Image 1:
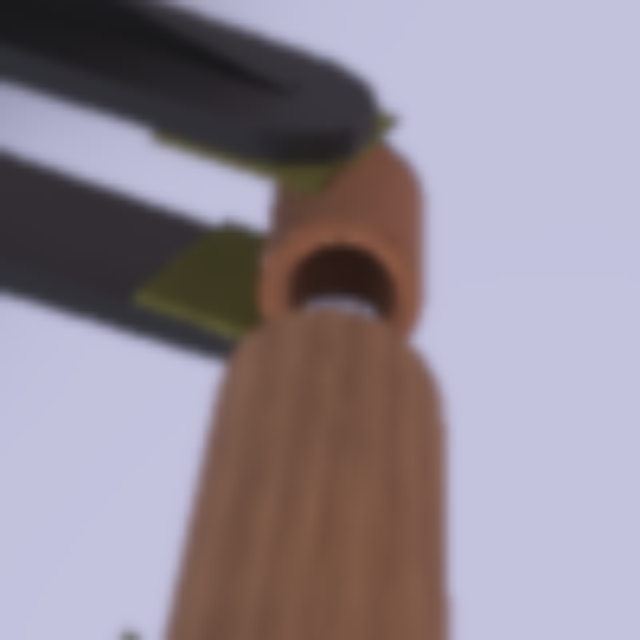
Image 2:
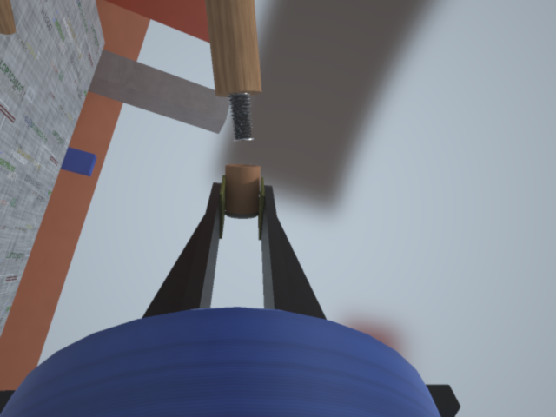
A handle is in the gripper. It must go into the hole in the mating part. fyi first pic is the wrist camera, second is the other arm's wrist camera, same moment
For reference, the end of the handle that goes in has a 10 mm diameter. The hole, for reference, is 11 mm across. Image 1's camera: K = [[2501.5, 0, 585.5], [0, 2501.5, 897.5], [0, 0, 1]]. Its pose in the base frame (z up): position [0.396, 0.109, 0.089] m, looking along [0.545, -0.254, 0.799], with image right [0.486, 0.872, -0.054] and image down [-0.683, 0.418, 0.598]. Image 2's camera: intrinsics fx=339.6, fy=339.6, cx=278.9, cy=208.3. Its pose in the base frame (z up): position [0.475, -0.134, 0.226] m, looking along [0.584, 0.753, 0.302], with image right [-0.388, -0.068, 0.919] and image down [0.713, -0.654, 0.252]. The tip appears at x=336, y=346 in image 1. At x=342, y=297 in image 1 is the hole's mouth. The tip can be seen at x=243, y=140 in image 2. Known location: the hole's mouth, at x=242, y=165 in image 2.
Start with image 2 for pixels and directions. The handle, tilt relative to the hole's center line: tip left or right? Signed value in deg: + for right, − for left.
7
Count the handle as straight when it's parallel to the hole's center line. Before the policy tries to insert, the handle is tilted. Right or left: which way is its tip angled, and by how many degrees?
Right, 7 degrees
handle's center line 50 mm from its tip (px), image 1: x=317, y=553
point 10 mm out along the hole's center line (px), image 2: x=243, y=143
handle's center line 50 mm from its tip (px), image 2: x=231, y=21
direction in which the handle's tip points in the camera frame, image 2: [0.08, 0.97, 0.22]
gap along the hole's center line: 11.4 mm
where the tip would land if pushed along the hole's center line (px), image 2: x=242, y=165
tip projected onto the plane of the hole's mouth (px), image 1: x=340, y=296
